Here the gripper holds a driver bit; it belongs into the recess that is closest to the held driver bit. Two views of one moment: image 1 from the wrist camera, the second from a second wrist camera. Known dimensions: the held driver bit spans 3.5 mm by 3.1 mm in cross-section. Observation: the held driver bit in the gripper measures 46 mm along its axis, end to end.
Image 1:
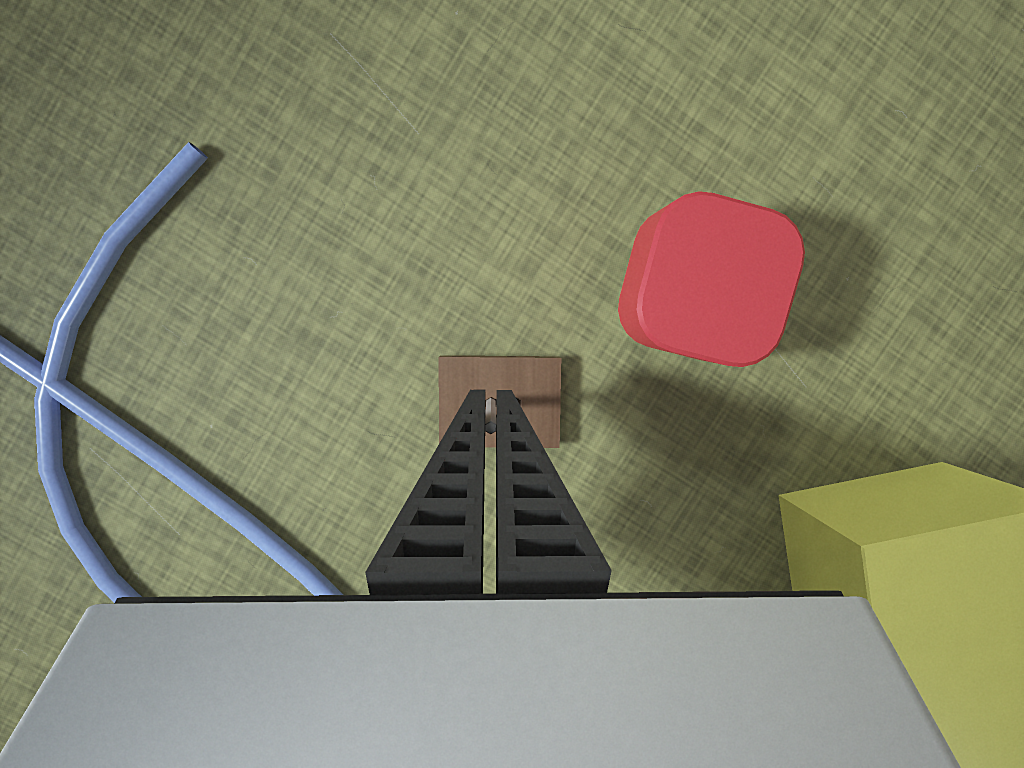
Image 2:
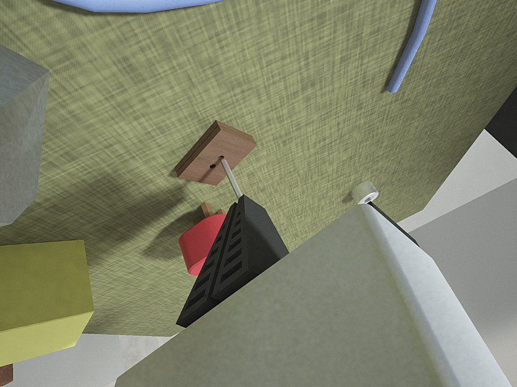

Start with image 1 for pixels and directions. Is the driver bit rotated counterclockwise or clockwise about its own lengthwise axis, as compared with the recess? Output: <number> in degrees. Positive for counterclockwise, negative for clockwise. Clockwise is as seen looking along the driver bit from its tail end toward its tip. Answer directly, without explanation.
0

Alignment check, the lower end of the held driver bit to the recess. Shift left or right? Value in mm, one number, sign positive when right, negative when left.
0.3
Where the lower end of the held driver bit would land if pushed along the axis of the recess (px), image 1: (490, 401)
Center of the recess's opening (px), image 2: (220, 157)
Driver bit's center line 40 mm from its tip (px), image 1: (490, 423)
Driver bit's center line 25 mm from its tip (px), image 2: (238, 193)
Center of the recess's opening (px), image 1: (491, 403)
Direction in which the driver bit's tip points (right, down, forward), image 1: [-0.05, -0.10, 0.99]
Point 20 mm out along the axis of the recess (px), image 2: (232, 183)
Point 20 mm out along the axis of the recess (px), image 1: (491, 412)

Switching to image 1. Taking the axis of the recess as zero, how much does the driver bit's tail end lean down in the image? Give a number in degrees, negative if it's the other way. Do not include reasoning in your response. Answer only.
0
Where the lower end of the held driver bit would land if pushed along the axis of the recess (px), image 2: (221, 157)
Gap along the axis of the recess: 2.5 mm
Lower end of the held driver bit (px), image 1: (490, 402)
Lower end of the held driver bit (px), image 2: (223, 160)
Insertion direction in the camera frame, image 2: [-0.41, -0.78, 0.47]
